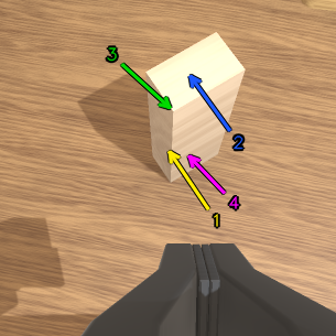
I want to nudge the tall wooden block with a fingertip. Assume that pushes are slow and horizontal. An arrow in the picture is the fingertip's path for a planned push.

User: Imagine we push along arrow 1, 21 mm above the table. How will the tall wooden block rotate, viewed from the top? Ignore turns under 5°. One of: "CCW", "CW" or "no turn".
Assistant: CW

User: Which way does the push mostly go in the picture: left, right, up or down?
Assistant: up
